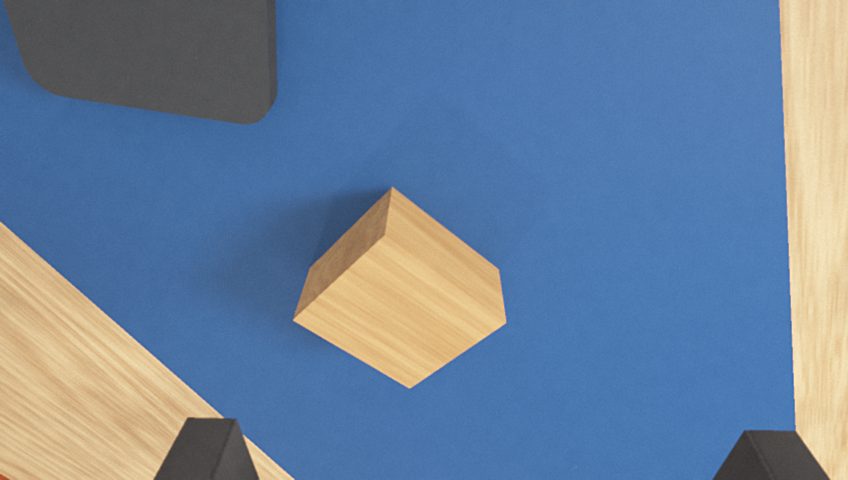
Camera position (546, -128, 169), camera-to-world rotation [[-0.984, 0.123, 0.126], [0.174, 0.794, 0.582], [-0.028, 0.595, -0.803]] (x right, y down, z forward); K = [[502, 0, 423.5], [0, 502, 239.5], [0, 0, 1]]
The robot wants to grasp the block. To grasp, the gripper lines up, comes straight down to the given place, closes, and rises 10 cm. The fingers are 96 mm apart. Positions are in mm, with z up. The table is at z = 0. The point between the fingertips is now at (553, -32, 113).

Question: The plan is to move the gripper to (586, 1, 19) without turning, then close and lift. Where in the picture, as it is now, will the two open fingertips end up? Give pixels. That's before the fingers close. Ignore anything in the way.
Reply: (275, 283) and (514, 286)

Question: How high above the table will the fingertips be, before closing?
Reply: 19 mm

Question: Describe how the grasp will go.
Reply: It's held firmly, and lifts cleanly.
